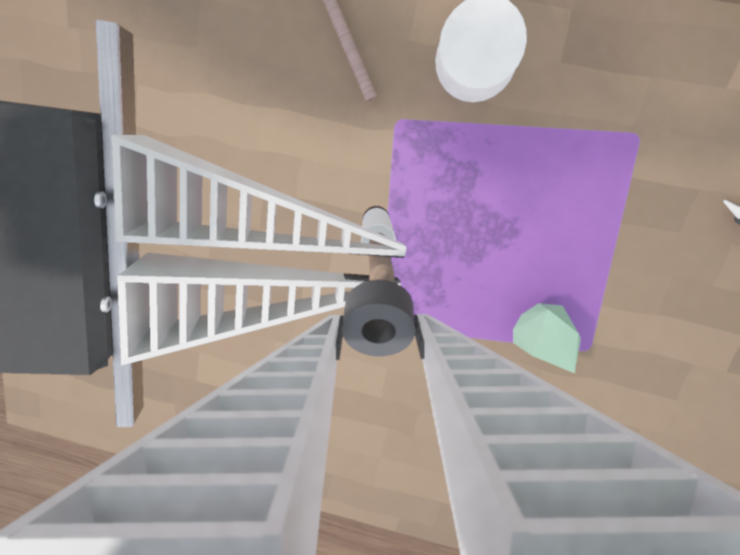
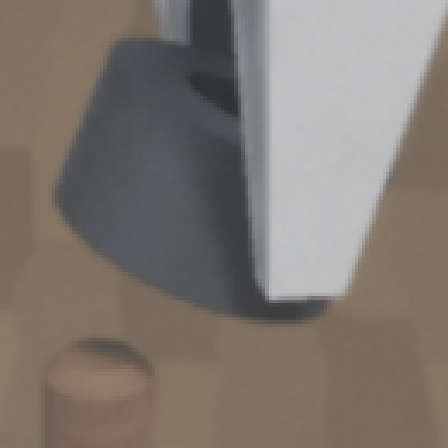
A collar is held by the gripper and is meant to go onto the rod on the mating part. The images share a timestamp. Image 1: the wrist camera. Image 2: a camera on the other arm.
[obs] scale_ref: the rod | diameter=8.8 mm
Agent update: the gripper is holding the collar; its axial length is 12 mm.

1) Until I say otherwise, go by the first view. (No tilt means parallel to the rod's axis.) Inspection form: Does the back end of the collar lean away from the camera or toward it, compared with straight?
The back end leans 20.8° away from the camera.

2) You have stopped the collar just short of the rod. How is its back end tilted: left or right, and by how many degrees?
Left, 3.5°

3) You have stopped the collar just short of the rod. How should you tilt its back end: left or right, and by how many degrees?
Right, 3.5°

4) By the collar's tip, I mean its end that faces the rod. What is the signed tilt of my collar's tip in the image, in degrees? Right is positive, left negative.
3.5°

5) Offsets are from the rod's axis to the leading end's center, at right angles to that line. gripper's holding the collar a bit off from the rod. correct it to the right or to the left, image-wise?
to the right

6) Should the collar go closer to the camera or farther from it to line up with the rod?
Closer

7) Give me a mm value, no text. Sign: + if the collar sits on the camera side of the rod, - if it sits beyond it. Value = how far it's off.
-6.6
